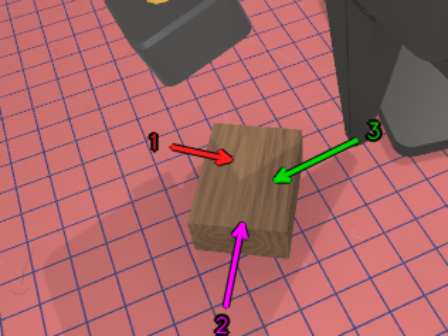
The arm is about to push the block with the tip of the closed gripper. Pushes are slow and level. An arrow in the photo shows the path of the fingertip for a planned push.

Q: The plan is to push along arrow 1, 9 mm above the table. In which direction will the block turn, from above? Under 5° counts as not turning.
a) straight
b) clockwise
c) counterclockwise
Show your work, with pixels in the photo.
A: The push goes from (172, 147) to (229, 159).
In the photo, it goes mostly right.
The center of mass is at (249, 188). Projected to the push's height, it's at (250, 192).
The push's line passes above the center of mass.
Pushing right, above the center of mass, turns it clockwise.
Answer: b
